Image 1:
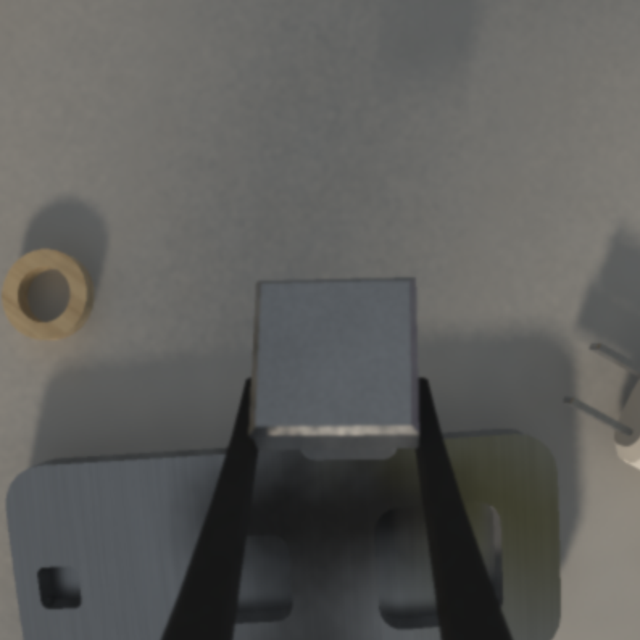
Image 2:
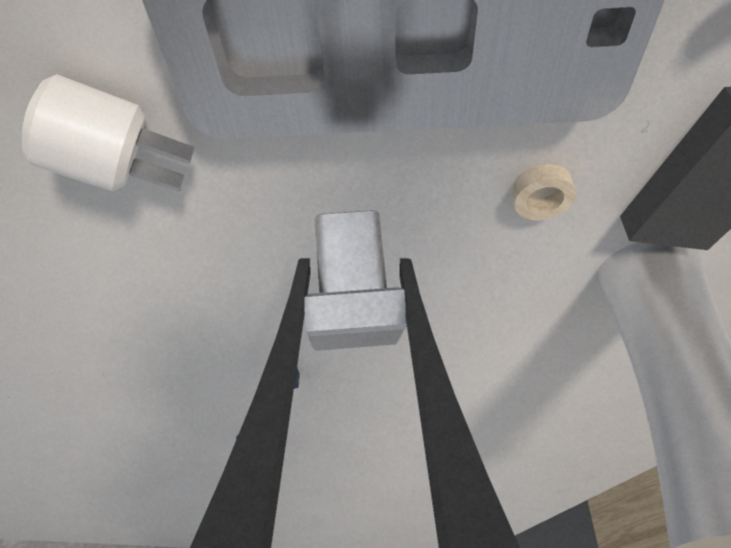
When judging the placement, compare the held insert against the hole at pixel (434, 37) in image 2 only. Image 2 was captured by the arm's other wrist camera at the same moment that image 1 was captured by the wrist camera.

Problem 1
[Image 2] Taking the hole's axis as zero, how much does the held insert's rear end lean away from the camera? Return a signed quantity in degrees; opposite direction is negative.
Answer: 20
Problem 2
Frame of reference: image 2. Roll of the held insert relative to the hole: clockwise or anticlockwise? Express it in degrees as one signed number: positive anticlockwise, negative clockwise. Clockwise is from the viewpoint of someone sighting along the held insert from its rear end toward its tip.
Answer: -4
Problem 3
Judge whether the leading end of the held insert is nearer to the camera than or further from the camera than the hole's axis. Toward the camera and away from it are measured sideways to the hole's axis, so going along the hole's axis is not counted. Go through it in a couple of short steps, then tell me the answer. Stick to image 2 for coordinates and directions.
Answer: Image 2: tip at [346, 223], hole at [434, 37]
Image 1: tip at [349, 413], hole at [245, 580]
Let g be the gap along the axis, d the offset away from image 2's camera, and s the offset to the right in image 2
s ≈ -23.9 mm
In image 2 it looks 40.0 mm out along the axis: 0.51 g + 0.85 d + 0.14 s = 40.0
In image 1 it looks -33.0 mm out along the axis: 0.27 g - 0.88 d + 0.39 s = -33.0
Solving: g = 26.6 mm, d = 35.1 mm
Final answer: Further
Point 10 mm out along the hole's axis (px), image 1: [240, 593]
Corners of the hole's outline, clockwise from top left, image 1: [196, 538], [286, 533], [294, 620], [205, 625]
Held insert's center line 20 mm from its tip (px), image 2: [353, 296]
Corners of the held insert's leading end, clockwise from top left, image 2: [313, 213], [380, 208], [376, 233], [317, 237]
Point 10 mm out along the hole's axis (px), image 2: [438, 61]
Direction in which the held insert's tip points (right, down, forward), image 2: [-0.08, -0.95, 0.29]
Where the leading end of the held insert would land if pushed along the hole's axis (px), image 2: [348, 156]
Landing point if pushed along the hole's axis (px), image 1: [345, 403]
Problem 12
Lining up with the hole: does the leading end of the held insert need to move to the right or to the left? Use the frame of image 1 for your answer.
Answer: Left
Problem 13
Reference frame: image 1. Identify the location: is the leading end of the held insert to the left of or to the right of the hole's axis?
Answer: Right
